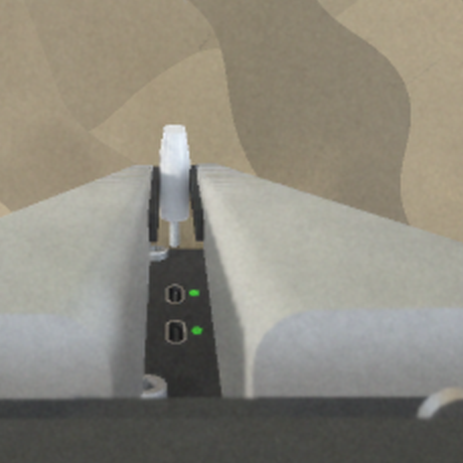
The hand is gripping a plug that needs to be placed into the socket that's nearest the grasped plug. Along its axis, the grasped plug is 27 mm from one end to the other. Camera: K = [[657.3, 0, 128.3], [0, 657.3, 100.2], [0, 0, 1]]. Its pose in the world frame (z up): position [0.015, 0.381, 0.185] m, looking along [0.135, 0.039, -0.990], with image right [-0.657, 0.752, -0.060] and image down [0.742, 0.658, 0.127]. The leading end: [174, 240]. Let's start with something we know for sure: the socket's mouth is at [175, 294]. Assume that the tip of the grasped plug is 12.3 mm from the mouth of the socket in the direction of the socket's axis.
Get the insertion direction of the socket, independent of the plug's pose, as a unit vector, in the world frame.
[0.72, 0.69, 0.00]

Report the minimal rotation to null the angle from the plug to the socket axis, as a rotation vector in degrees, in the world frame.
[1, -1, 2]

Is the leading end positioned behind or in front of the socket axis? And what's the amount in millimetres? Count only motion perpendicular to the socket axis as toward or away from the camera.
2 mm behind

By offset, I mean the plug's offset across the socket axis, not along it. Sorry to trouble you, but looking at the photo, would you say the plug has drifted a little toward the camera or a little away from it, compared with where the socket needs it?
away

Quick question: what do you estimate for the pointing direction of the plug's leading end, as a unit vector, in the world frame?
[0.75, 0.66, -0.03]

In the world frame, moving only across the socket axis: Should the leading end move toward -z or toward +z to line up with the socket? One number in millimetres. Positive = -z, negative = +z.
-2

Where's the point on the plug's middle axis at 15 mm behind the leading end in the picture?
[174, 178]

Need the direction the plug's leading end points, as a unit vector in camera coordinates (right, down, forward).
[0.01, 0.99, 0.16]

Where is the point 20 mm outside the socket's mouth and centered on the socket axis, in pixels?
[172, 210]

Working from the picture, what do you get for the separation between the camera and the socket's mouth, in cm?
16.0 cm

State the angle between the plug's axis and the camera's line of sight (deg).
68.7

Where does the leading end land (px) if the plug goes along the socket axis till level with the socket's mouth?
[176, 290]
